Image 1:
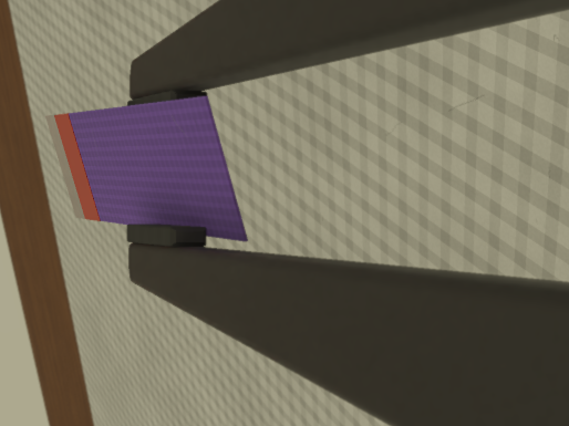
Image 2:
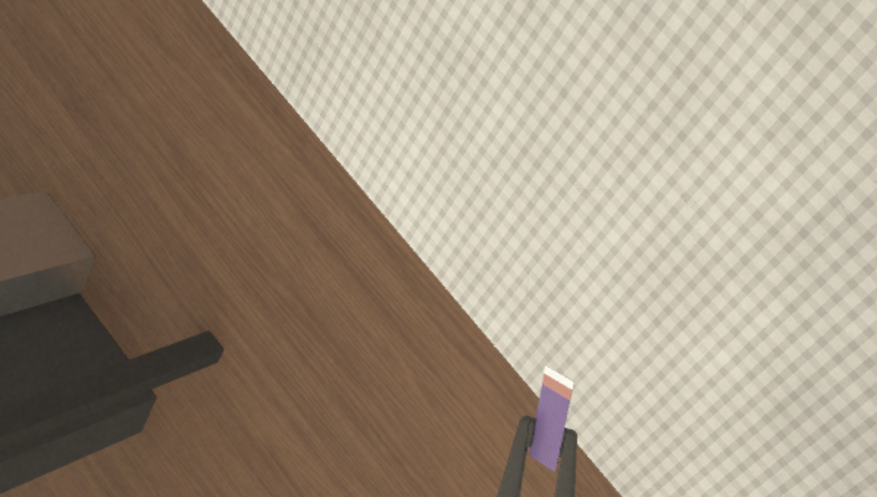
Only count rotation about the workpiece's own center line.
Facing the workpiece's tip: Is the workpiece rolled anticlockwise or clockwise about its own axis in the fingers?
clockwise
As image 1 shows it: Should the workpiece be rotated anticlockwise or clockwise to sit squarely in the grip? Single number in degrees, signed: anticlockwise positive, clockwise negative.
-19
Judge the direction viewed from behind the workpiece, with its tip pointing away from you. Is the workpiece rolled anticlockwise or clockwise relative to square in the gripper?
anticlockwise
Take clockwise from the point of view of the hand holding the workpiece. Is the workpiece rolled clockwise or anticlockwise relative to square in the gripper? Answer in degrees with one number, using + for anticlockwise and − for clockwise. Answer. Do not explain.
+19
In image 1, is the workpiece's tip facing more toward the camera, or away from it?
away
